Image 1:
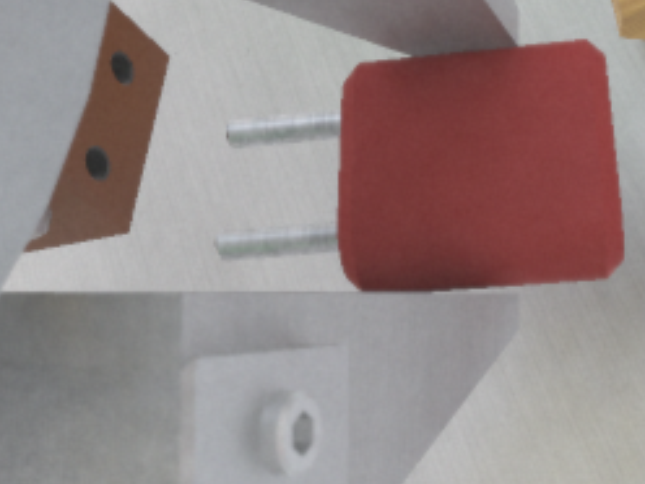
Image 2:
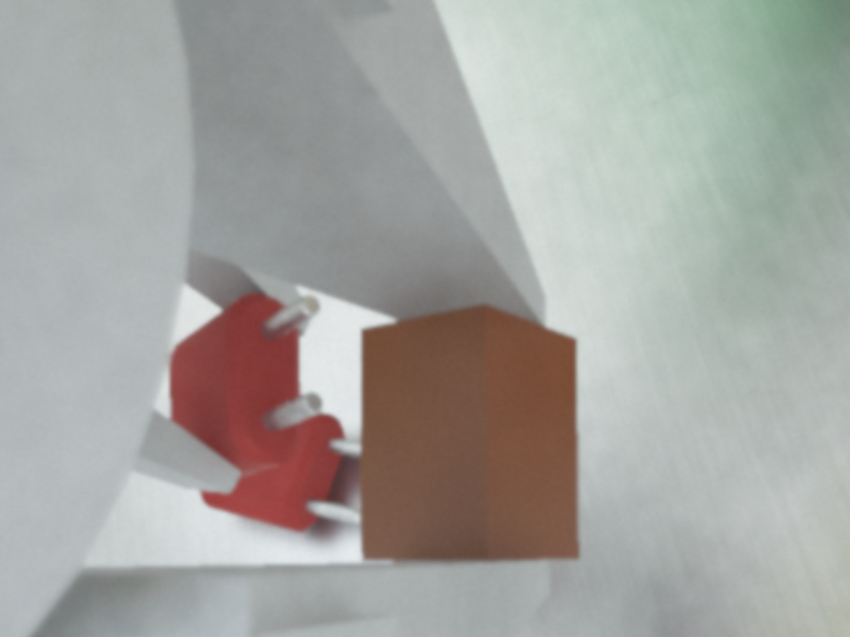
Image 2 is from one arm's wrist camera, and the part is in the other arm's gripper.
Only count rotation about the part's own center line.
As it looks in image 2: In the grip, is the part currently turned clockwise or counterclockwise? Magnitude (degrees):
Counterclockwise, 25°
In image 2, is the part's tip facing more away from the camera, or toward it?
Toward
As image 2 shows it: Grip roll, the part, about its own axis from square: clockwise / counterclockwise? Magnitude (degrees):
Counterclockwise, 25°
